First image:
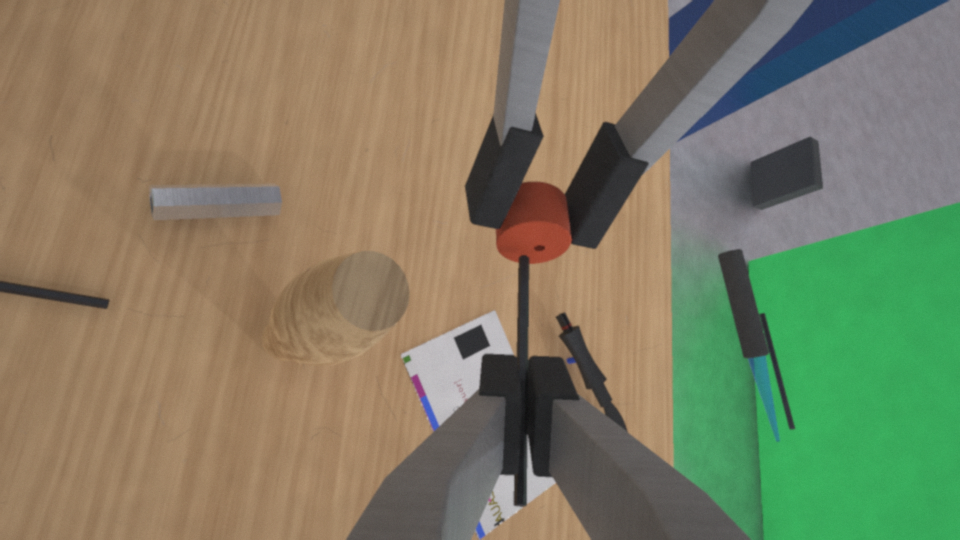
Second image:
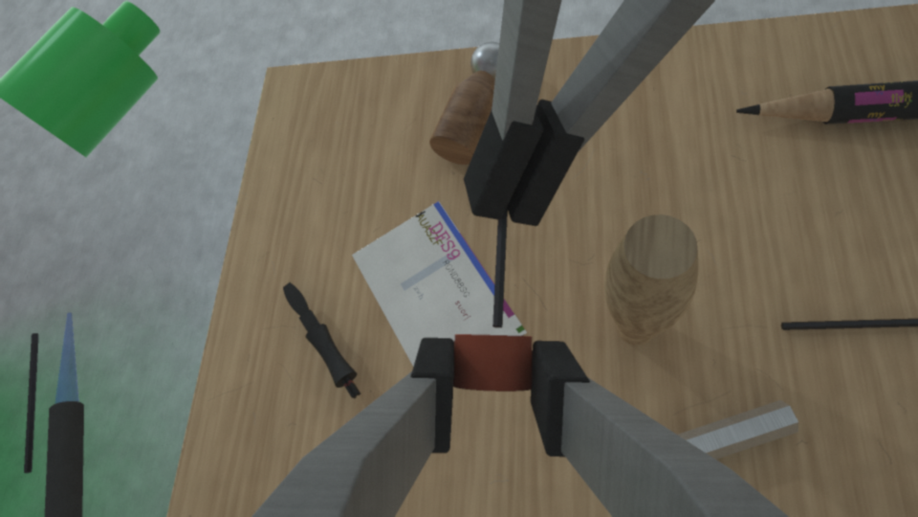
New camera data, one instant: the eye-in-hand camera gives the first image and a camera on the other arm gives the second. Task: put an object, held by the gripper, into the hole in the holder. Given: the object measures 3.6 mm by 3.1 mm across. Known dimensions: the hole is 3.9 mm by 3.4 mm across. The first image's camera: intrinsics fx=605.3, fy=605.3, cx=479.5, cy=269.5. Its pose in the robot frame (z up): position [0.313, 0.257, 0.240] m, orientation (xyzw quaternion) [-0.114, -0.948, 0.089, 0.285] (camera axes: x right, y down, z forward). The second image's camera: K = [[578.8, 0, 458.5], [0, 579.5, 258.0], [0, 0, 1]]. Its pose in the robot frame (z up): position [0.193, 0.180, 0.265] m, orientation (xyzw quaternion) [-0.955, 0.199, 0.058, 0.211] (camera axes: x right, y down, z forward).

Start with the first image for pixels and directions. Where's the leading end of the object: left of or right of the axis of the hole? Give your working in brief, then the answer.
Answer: Tip at [523, 257], hole at [539, 248]
Gap along the axis ≈ 2.5 mm
Pushed straight in, it lands at [523, 250]
Its miss has a component of 16.0 px left
Scale that way ≈ 3.08 px/mm
Offset = 16.0 / 3.08 = 5.2 mm
Answer: left
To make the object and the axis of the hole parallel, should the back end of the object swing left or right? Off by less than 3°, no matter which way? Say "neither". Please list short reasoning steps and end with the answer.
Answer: Tip at [523, 257]
50 mm back along its center line: [521, 410]
If it were straight, that would be at [534, 405]
The difference has a component of 13.5 px left
At about 3.53 px/mm, that's 13.5 / 3.53 = 3.8 mm
Its back end leans asin(3.8 / 50) = 4° that way, so its tip points right
Answer: right
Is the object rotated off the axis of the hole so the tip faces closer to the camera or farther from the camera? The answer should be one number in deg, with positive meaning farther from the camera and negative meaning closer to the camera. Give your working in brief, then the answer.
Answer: If it were straight, the object would be seen about 57° from end-on
It's seen about 61° from end-on
Its back end leans 61 - 57 = 4° farther from the camera, so its tip points closer to the camera
Answer: -4
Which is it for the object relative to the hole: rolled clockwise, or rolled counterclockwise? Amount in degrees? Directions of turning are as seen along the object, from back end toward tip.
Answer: Can't tell exactly from this view: probably between 8° counterclockwise and 47° counterclockwise. A closer look or another angle would help.
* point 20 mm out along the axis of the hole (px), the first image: [544, 302]
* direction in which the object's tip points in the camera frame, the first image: [0.05, -0.89, 0.46]
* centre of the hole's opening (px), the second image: [484, 334]
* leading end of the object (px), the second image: [497, 327]
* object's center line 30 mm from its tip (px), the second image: [501, 236]
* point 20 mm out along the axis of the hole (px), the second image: [485, 271]
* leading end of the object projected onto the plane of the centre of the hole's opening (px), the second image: [497, 335]
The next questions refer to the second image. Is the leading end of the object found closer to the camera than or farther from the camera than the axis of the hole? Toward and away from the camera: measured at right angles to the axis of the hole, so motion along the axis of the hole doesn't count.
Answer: farther
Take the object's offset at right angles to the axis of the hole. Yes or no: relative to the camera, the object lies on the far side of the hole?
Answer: Yes
